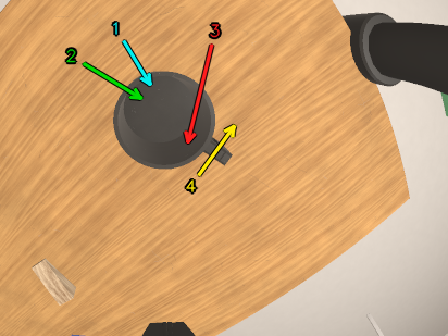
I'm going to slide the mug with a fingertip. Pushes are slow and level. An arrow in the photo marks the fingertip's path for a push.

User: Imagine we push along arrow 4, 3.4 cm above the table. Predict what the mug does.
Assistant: It slides, and turns counterclockwise by about 35° (seen from above).
